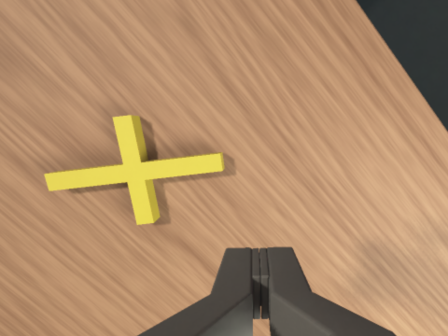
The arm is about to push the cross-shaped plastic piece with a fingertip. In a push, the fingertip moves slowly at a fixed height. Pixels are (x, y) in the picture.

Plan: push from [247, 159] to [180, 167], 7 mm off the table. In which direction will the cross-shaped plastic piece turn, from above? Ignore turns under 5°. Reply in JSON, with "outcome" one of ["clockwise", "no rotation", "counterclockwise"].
{"outcome": "no rotation"}
